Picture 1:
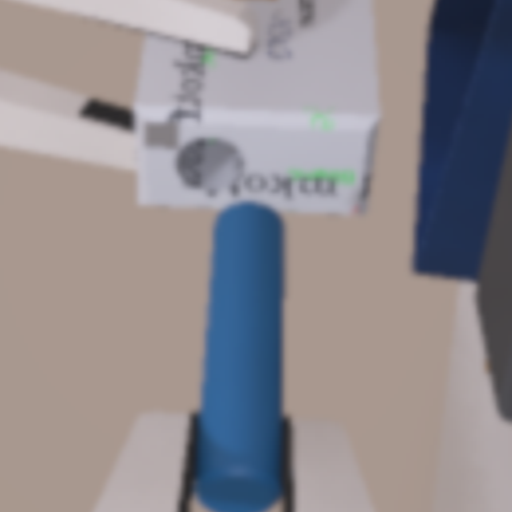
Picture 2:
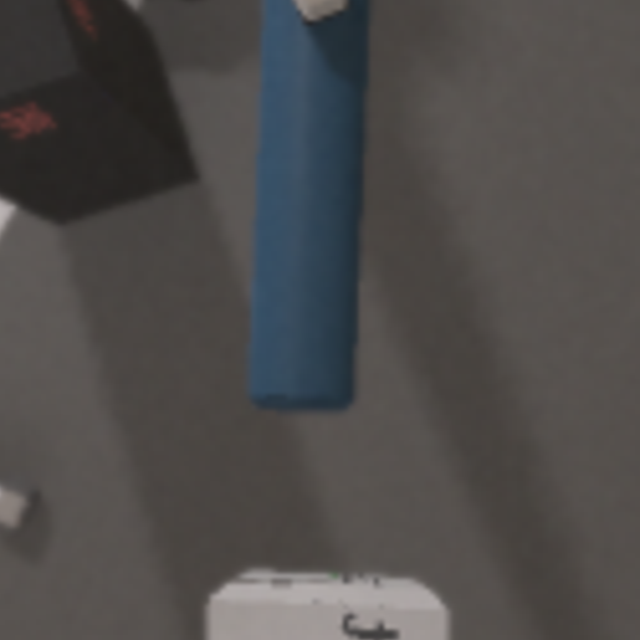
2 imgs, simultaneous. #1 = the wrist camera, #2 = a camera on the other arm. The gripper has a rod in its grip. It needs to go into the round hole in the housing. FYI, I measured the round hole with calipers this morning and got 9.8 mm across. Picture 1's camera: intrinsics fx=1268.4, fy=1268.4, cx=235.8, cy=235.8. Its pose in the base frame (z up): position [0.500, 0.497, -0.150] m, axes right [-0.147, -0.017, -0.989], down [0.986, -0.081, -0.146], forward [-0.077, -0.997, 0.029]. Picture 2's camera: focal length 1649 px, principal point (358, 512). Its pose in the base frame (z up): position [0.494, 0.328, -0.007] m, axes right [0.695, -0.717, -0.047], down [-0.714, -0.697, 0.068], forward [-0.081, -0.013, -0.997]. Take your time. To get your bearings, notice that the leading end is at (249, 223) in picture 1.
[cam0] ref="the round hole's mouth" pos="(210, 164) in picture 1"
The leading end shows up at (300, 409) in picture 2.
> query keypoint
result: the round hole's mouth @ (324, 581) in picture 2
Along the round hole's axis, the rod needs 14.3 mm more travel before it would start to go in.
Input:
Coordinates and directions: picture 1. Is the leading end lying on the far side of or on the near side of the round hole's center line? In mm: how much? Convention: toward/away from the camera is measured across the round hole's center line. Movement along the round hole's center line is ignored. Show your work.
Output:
Picture 1: leading end at (249, 223), round hole at (210, 164)
Picture 2: leading end at (300, 409), round hole at (324, 581)
Let g be the gap along the axis, d the offset away from picture 1's camera, and s the offset to the right in picture 1
s ≈ 5.7 mm
In picture 1 it looks 7.1 mm out along the axis: 0.65 g + 0.76 d - 0.02 s = 7.1
In picture 2 it looks 14.5 mm out along the axis: 1.0 g + 0.03 s = 14.5
Solving: g = 14.3 mm, d = -2.8 mm
So: Near side, 2.8 mm

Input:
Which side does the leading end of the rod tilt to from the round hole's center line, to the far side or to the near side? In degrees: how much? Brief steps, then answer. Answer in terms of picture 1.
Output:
If it were straight, the rod would be seen about 43° from end-on
It's seen about 43° from end-on
Its back end leans 43 - 43 = 0°
So: 0°

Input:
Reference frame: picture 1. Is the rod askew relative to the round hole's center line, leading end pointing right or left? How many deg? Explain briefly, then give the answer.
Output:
Leading end at (249, 223)
30 mm back along its center line: (241, 409)
If it were straight, that would be at (241, 410)
The difference has a component of 0.2 px right
At about 9.06 px/mm, that's 0.2 / 9.06 = 0.0 mm
Its back end leans asin(0.0 / 30) = 0° that way
So: 0°
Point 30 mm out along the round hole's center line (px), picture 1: (196, 327)
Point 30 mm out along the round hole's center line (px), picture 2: (341, 214)
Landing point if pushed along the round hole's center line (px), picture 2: (292, 577)
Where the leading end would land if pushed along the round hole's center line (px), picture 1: (253, 151)

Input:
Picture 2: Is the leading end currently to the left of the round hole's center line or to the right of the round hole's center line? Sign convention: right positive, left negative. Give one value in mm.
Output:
-2.7

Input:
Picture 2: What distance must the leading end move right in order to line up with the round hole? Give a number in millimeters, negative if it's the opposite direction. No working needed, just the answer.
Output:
2.7
